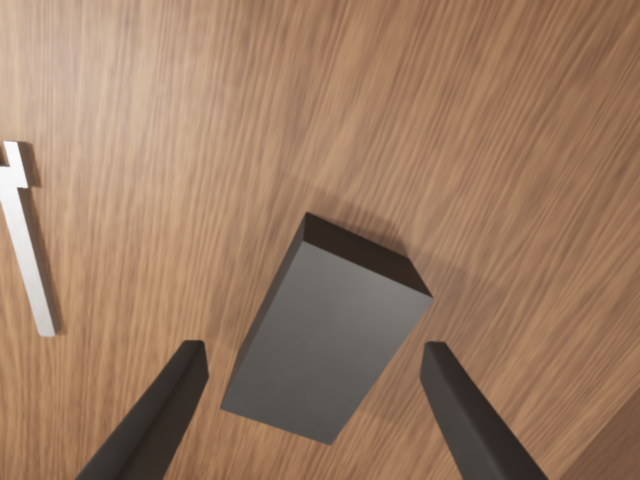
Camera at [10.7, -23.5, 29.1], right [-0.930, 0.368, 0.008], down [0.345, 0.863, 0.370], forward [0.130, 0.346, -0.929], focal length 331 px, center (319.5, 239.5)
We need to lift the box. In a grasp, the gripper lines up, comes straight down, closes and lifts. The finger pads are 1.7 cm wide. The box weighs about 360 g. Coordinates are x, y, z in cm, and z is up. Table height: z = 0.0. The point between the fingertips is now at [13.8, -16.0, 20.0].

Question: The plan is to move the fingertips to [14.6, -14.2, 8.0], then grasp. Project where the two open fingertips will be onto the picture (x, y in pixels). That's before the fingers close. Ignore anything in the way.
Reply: [262, 262] and [367, 263]

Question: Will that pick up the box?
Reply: No.
